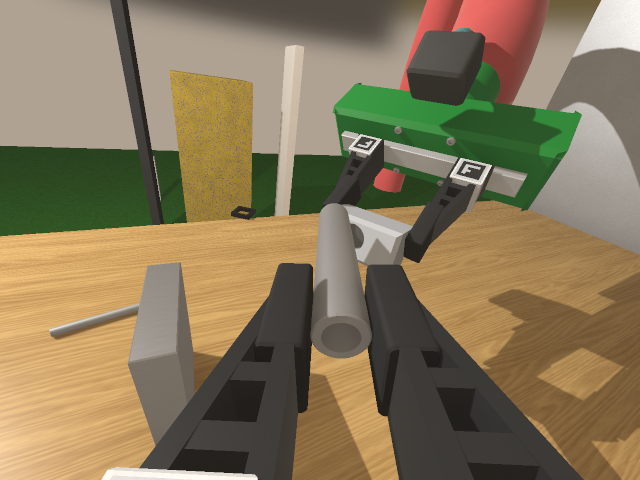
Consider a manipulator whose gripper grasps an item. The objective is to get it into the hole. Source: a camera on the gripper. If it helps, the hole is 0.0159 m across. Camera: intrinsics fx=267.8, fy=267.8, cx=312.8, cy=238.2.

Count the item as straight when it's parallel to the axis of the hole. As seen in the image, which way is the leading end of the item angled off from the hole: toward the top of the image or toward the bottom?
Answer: top

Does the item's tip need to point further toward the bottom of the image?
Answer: Yes

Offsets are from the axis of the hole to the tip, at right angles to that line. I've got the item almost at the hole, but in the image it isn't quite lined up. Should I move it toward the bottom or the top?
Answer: bottom

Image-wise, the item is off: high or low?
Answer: High

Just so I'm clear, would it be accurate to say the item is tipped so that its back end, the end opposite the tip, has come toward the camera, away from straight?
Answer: Yes

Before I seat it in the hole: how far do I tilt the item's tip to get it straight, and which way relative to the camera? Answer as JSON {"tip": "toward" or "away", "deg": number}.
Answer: {"tip": "toward", "deg": 24}
